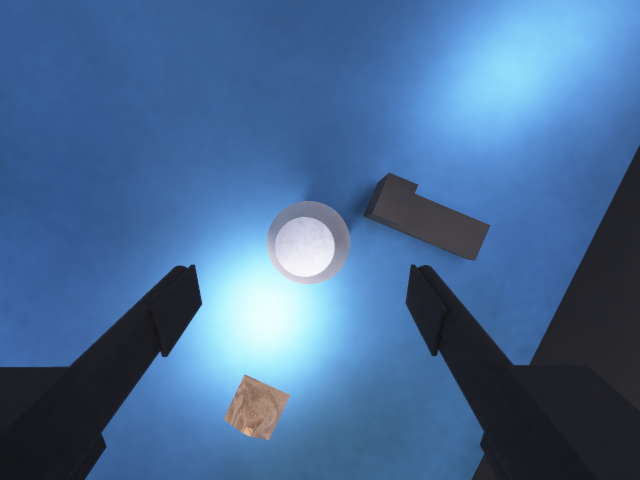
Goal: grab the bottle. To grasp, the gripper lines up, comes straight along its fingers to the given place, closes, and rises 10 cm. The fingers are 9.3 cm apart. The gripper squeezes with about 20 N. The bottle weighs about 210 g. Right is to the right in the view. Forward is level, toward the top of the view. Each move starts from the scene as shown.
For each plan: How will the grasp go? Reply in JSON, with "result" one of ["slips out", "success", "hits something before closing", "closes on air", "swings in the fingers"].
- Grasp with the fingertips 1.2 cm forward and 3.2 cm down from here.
{"result": "success"}
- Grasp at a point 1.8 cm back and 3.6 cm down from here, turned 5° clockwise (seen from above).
{"result": "closes on air"}
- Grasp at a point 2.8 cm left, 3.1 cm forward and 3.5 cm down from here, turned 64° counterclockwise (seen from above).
{"result": "slips out"}
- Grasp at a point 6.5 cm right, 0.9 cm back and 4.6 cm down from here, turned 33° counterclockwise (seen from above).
{"result": "closes on air"}
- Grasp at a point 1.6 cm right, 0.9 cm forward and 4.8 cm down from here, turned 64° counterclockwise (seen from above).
{"result": "slips out"}
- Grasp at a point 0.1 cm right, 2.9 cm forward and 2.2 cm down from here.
{"result": "success"}
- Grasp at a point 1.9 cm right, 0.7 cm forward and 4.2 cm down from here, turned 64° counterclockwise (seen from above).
{"result": "slips out"}
